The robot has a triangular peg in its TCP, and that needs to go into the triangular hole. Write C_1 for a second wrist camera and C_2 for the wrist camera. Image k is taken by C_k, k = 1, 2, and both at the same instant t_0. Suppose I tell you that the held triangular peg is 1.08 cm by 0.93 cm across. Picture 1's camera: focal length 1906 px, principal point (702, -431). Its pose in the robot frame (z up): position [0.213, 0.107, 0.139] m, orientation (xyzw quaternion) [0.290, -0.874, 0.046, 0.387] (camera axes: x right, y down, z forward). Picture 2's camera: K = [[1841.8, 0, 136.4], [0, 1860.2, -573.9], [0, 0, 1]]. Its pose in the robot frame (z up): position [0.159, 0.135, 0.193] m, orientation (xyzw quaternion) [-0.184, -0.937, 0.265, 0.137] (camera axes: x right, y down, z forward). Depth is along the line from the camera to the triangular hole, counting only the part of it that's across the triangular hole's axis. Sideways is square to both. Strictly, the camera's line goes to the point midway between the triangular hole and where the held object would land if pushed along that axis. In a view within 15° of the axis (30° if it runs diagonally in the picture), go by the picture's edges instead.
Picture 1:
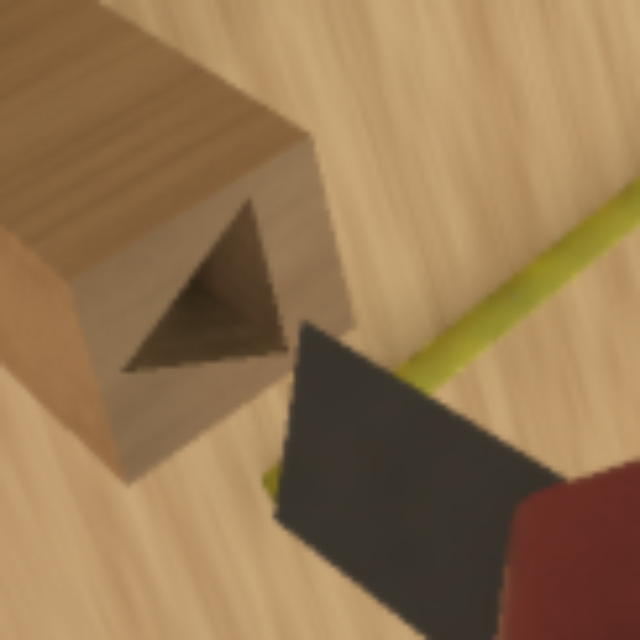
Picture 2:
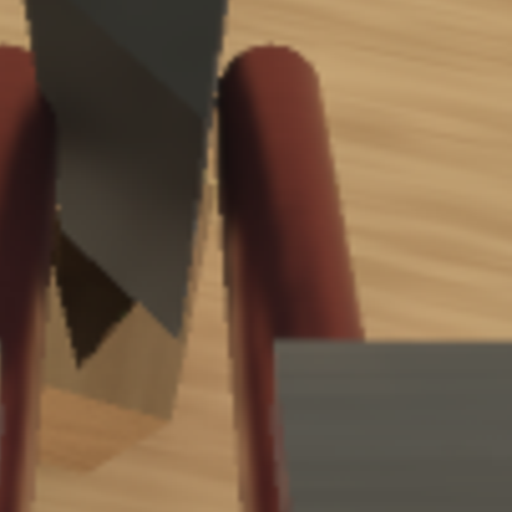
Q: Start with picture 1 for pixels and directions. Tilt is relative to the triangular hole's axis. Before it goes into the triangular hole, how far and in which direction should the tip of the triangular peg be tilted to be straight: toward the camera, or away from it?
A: 9° toward the camera
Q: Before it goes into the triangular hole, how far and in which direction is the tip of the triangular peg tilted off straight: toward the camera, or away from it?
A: 9° away from the camera
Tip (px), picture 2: (148, 247)
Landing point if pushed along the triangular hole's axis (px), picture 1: (231, 328)
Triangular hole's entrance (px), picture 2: (100, 272)
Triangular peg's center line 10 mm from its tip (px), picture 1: (433, 475)
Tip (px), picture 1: (336, 411)
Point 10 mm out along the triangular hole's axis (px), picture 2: (120, 247)
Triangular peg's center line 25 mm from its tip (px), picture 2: (150, 162)
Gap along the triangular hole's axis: 11.1 mm
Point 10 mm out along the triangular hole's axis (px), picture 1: (315, 379)
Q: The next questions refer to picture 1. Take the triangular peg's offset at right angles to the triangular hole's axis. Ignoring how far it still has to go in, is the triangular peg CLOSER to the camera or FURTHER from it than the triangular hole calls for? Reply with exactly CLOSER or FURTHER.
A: FURTHER
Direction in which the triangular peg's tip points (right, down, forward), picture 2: [0.00, 0.56, 0.83]
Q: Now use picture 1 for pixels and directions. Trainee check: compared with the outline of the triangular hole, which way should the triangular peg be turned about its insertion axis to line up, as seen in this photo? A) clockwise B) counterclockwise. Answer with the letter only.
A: A
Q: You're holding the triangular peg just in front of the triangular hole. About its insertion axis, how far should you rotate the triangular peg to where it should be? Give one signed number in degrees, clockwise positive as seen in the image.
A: +32°
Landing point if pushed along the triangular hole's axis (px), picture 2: (124, 275)
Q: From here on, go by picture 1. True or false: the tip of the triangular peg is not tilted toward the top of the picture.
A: True
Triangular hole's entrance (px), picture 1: (221, 306)
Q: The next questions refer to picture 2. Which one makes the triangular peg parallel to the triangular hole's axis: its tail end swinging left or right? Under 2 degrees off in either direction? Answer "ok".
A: Right
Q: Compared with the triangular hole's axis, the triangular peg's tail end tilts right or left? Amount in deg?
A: 9 degrees left
